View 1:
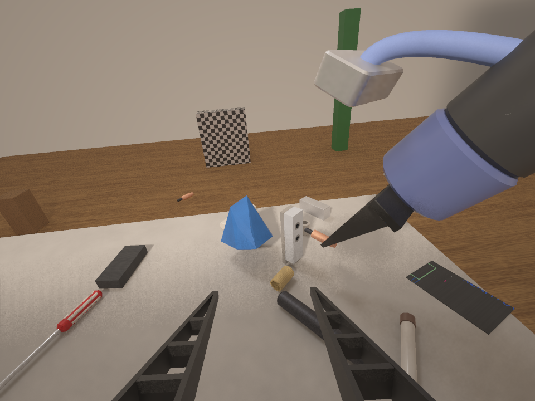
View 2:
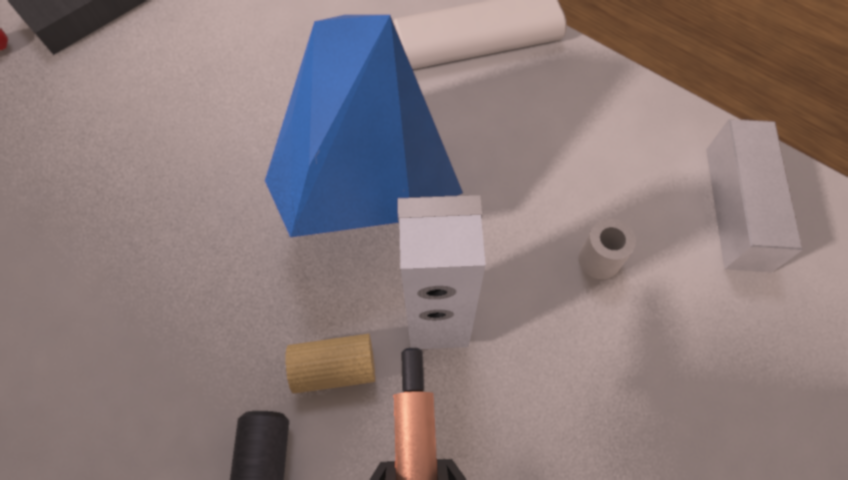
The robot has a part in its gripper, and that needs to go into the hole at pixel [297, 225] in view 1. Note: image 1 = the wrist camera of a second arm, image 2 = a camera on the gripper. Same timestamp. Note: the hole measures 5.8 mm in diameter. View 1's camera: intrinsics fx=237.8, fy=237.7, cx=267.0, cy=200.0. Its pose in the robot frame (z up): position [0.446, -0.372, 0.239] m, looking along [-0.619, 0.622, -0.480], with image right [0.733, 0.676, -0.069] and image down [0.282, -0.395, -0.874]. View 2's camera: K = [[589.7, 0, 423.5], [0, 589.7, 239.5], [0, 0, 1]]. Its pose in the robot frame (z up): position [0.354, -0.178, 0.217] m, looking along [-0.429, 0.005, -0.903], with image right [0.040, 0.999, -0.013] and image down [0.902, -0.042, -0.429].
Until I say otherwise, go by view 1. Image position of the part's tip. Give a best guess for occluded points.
(305, 229)

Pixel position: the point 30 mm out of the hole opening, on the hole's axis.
(318, 234)

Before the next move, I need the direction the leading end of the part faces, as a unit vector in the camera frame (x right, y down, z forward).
[-0.74, -0.36, 0.57]

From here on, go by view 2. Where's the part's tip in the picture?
(411, 348)

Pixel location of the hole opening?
(436, 292)

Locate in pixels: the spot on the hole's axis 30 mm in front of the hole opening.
(442, 405)

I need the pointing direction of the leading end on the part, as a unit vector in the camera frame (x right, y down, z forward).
[-0.05, -0.94, 0.34]

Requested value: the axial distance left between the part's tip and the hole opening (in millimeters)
16.9

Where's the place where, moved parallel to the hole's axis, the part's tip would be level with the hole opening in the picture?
(409, 285)

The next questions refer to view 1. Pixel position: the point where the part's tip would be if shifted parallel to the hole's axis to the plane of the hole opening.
(293, 224)

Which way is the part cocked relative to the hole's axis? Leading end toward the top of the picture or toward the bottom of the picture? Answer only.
up

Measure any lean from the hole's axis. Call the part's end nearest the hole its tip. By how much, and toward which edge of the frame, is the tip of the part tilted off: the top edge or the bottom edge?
4° toward the top edge

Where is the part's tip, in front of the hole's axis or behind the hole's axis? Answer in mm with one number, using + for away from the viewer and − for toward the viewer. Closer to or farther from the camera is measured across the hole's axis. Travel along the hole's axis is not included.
-9.5

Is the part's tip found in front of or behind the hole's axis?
in front

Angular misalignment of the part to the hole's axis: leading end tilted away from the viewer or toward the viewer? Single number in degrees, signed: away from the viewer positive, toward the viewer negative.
-4

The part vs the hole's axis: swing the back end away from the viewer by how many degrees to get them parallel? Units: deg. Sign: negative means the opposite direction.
-4
